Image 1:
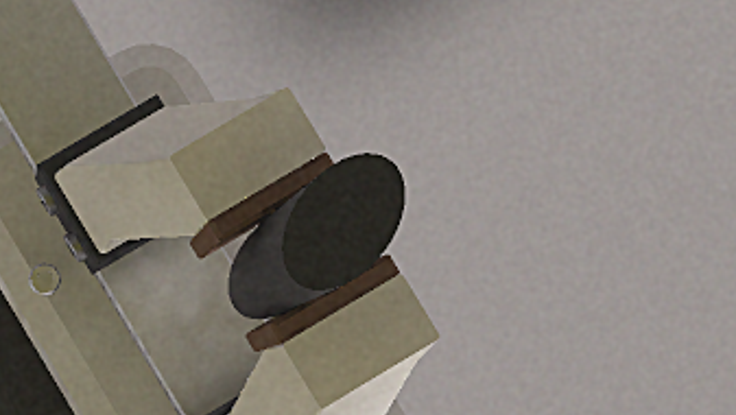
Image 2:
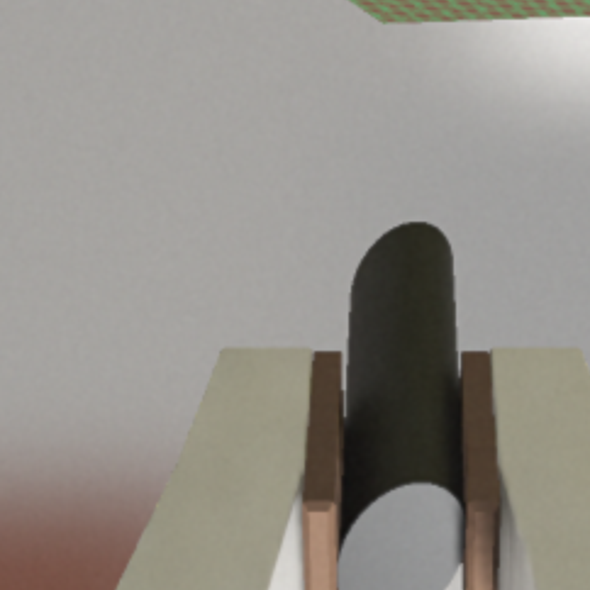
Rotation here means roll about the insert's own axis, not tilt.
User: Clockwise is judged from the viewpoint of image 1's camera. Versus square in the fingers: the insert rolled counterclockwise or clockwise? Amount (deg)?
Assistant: counterclockwise, 22 degrees
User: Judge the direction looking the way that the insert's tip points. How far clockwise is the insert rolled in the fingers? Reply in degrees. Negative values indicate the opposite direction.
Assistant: 22
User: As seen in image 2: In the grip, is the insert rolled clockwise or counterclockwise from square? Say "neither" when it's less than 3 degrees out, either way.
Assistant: clockwise
